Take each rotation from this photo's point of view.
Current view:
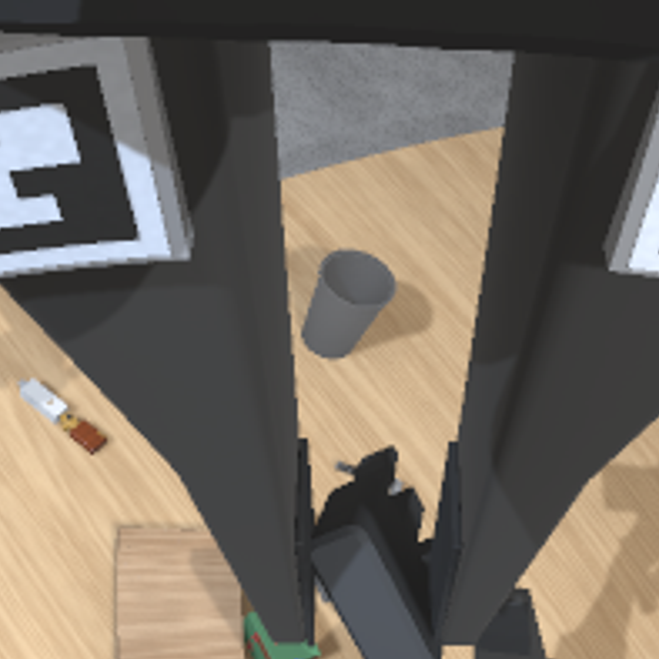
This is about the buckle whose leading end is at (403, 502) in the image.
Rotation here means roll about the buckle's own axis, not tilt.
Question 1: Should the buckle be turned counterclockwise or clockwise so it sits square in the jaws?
clockwise

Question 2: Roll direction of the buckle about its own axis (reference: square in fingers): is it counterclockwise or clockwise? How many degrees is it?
27° counterclockwise
